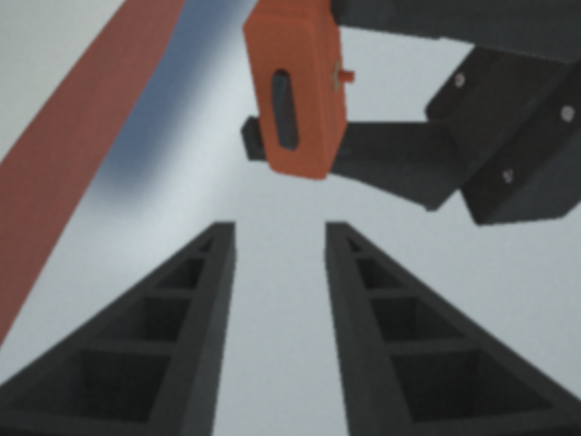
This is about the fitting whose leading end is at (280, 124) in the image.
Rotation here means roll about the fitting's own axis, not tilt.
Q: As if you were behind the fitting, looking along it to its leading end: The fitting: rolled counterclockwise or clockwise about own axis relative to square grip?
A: clockwise
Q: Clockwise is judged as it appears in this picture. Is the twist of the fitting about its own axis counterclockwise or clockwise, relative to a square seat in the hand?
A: counterclockwise
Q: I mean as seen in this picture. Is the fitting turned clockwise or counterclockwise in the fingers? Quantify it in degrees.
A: 30.0 degrees counterclockwise
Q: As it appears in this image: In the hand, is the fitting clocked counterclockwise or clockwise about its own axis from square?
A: counterclockwise
